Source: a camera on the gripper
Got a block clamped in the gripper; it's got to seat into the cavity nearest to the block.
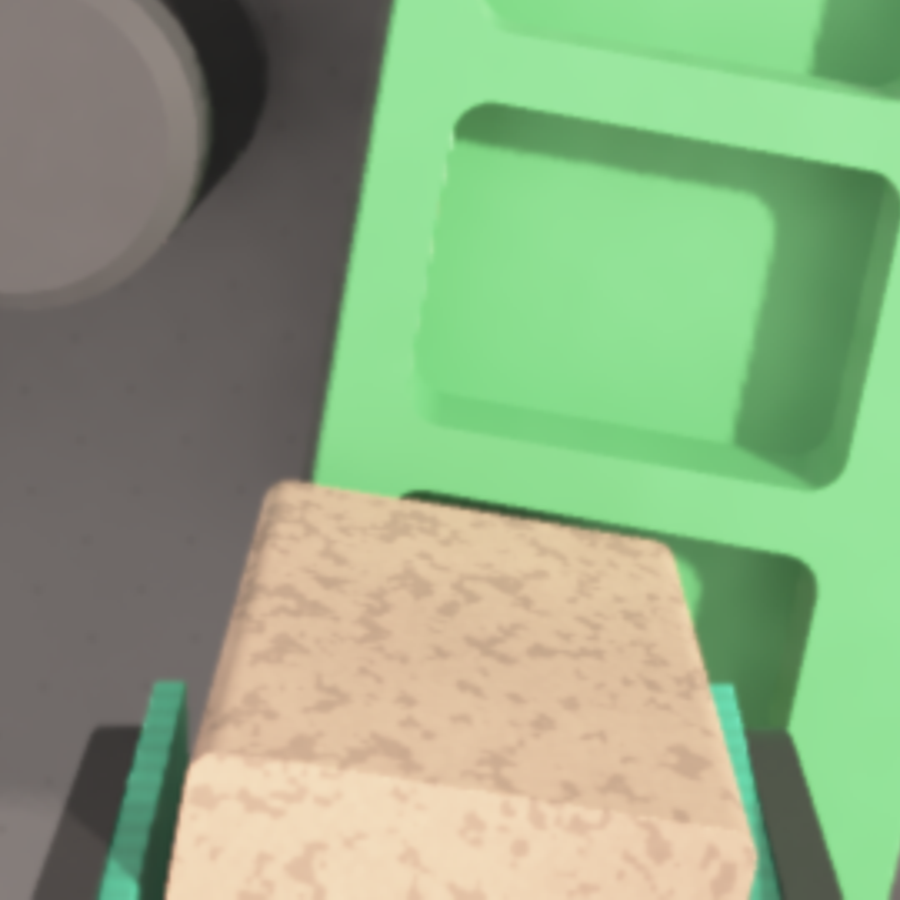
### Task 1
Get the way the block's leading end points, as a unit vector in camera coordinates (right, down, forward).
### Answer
[-0.04, -0.18, 0.98]
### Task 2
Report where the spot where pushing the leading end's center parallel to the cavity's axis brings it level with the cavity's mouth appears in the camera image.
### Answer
(448, 641)
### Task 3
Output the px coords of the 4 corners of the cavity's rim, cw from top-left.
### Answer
(389, 483), (826, 560), (759, 857), (336, 783)
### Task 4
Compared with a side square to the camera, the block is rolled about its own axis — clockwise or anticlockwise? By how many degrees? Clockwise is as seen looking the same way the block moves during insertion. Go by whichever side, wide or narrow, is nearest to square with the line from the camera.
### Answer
10° clockwise
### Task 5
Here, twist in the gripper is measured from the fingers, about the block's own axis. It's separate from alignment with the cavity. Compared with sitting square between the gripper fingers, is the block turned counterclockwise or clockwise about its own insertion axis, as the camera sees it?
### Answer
Clockwise
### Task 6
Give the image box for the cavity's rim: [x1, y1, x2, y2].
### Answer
[336, 483, 826, 857]
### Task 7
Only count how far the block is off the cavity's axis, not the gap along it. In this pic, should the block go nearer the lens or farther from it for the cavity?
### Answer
Farther
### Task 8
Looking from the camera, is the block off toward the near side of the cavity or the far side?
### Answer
Near side
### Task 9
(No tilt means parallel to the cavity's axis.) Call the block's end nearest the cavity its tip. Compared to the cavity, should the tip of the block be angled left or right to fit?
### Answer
Right.
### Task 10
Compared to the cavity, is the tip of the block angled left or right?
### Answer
Left.
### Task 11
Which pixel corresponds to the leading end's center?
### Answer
(447, 649)
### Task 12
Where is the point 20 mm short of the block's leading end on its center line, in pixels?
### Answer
(445, 786)
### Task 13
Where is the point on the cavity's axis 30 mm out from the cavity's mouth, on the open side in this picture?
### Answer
(584, 894)
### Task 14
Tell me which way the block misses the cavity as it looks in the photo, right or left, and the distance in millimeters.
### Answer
Left, 10.6 millimeters
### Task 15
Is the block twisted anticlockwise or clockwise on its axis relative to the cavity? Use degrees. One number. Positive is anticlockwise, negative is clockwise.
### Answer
-1
